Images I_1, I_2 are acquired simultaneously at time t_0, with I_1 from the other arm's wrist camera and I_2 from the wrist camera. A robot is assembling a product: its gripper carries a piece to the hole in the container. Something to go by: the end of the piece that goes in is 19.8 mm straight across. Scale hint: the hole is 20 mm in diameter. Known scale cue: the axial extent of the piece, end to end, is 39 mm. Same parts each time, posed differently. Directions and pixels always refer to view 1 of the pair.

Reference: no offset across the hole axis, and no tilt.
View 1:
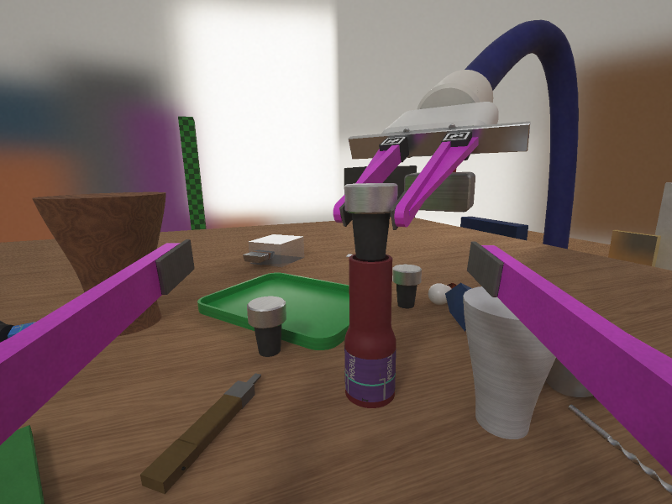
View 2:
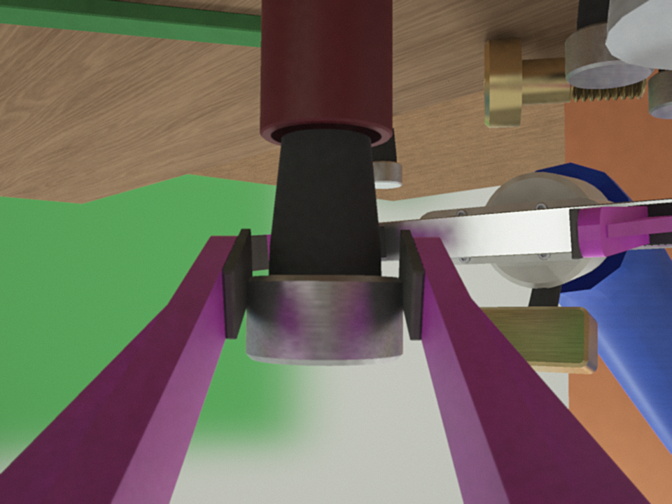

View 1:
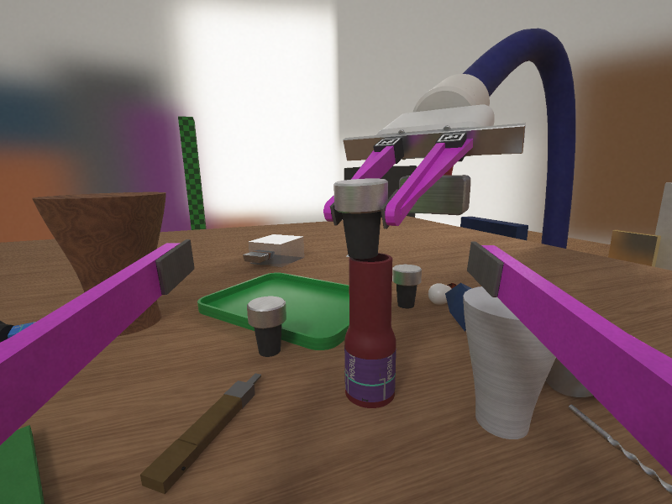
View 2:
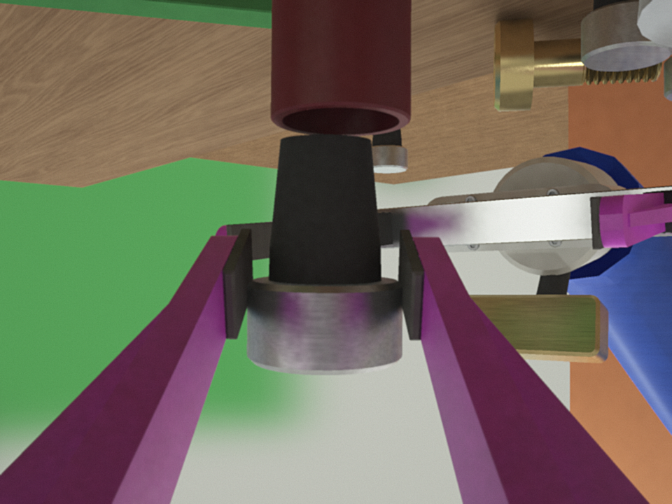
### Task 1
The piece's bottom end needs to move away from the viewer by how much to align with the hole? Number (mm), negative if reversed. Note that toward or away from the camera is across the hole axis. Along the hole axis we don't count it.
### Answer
2.7
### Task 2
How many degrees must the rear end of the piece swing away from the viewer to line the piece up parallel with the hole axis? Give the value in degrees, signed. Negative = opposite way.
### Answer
4
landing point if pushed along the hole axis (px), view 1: [362, 258]

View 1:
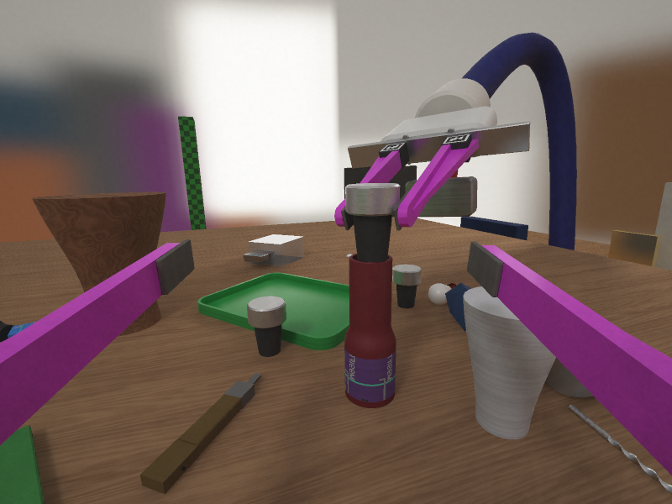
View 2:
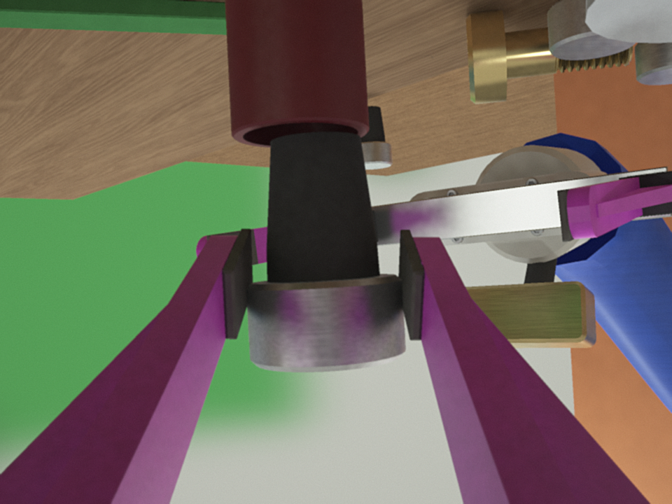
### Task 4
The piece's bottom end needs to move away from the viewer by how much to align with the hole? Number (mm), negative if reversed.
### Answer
3.7
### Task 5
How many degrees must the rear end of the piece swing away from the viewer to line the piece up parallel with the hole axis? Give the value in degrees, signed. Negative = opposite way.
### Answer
2
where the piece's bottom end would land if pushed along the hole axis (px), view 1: [372, 258]

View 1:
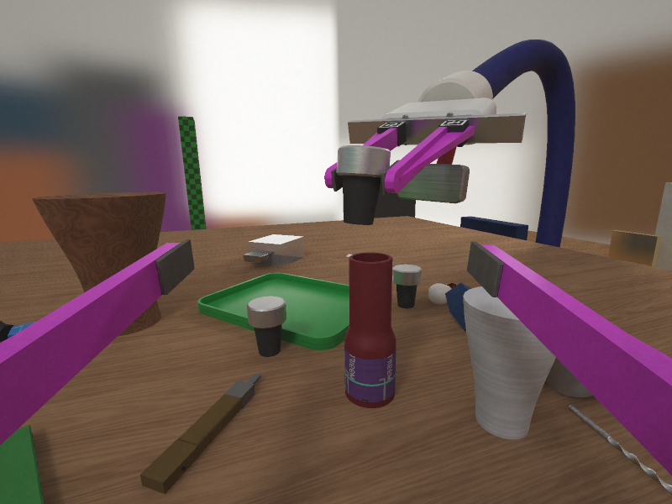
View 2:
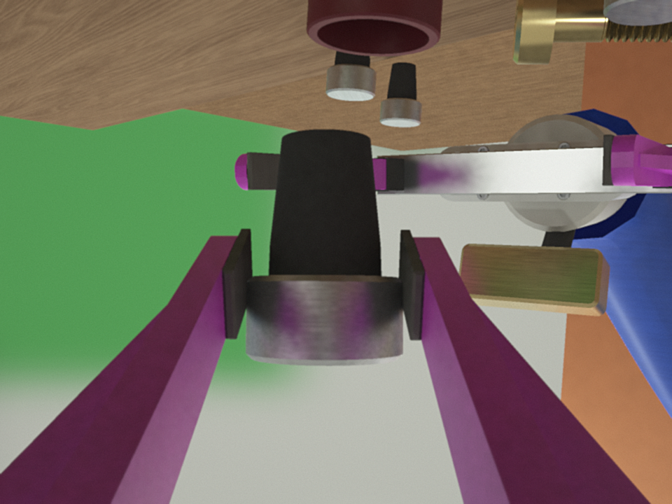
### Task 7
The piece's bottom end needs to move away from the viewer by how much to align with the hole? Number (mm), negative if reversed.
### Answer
-2.5
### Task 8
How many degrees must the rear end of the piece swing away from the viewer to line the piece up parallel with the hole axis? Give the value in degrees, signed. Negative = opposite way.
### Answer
-3
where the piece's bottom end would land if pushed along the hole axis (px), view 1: [358, 256]

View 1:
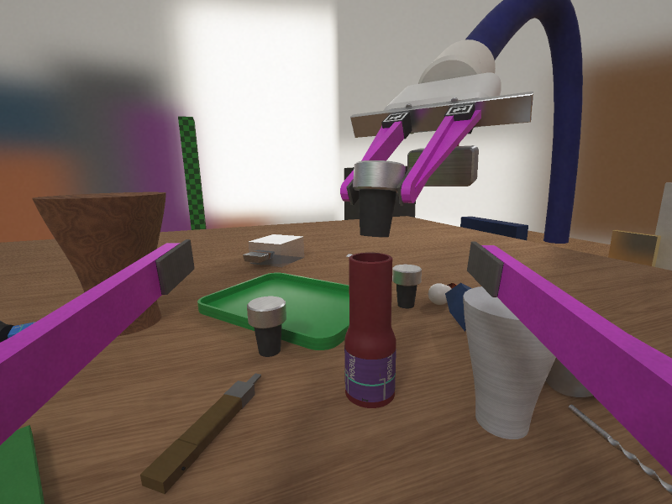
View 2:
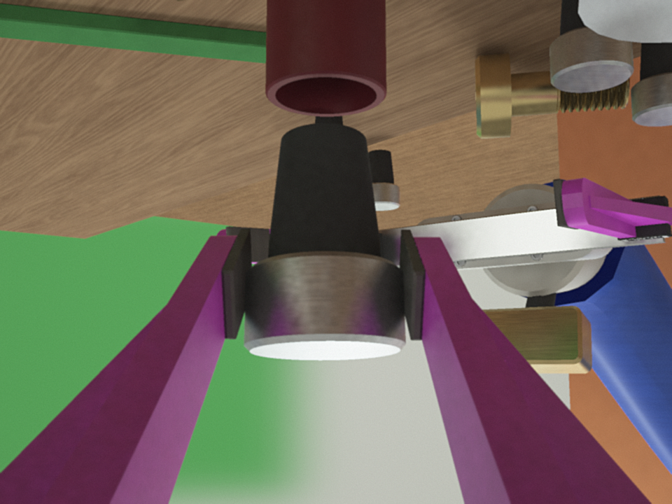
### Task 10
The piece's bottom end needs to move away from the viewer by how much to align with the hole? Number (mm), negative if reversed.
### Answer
-5.1
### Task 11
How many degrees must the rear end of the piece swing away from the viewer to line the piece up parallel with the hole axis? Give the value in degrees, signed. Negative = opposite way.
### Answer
-7
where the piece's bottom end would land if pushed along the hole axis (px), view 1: [374, 255]
